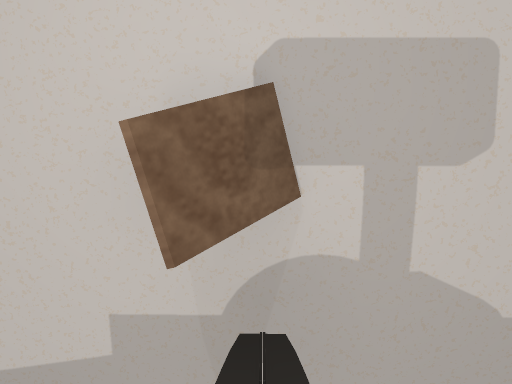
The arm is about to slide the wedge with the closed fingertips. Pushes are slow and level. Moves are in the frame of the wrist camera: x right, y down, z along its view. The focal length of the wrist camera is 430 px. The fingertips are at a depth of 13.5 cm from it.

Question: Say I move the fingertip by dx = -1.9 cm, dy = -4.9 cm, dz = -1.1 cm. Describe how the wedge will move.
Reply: It slides, and turns clockwise by about 20° (seen from above).
